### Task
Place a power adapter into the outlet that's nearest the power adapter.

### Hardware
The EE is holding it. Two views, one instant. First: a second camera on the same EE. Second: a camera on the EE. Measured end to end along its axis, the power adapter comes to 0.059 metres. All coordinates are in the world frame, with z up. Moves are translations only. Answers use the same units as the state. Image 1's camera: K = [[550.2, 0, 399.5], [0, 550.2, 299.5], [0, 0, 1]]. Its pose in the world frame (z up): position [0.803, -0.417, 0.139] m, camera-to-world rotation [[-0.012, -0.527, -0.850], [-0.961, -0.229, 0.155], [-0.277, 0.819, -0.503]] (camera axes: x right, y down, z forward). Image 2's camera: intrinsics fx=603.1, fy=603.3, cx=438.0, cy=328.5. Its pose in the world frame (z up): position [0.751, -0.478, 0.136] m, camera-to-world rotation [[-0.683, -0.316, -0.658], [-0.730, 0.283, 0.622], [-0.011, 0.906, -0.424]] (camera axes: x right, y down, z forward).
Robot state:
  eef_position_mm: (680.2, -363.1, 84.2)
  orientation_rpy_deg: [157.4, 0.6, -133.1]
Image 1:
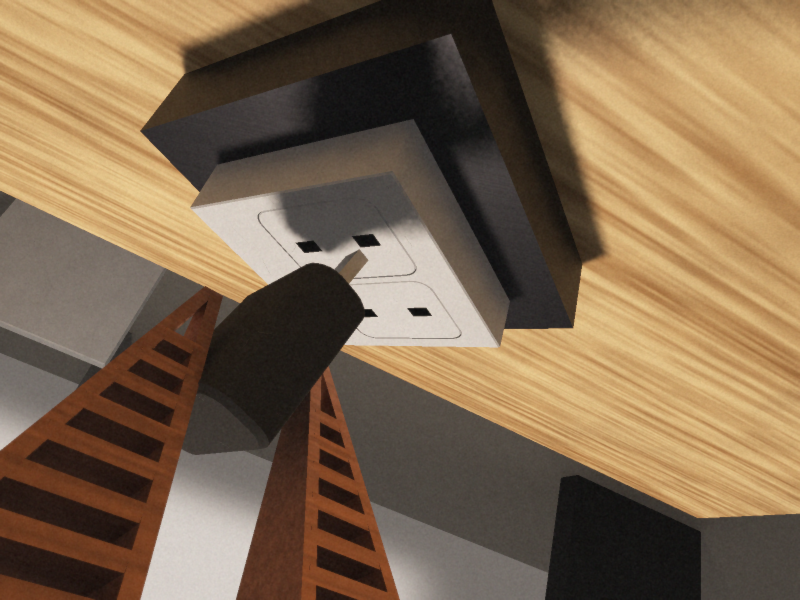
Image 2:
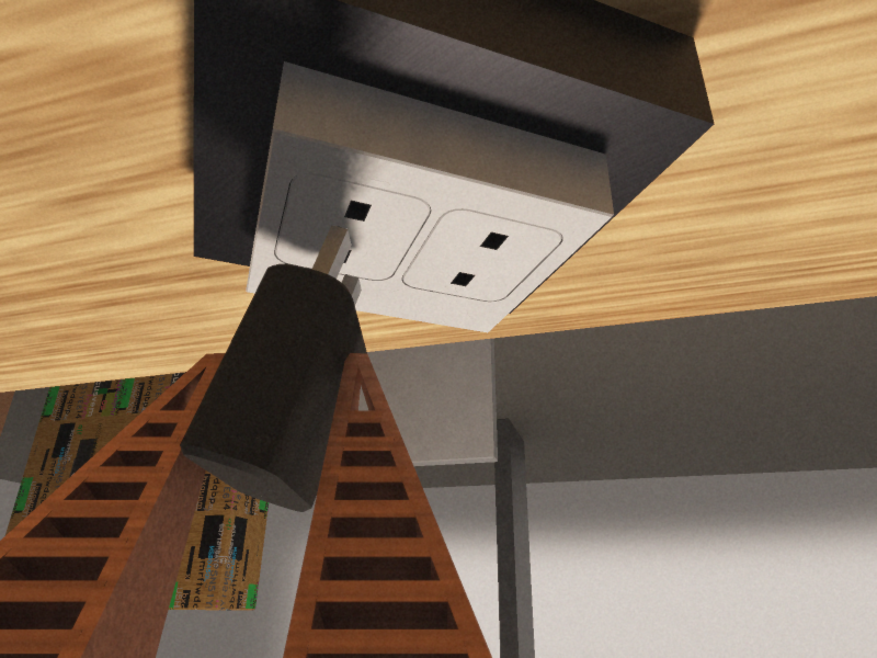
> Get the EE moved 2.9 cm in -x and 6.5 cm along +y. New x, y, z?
(651.2, -298.1, 84.2)

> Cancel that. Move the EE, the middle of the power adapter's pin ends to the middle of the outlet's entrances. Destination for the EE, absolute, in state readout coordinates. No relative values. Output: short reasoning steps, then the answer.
Now at (680.2, -363.1, 84.2)
Move by (-1.5, 3.1, -9.5)
x: 680.2 - 1.5 = 678.7
y: -363.1 + 3.1 = -360.0
z: 84.2 - 9.5 = 74.7
Answer: (678.7, -360.0, 74.7)

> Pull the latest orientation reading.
[157.4, 0.6, -133.1]
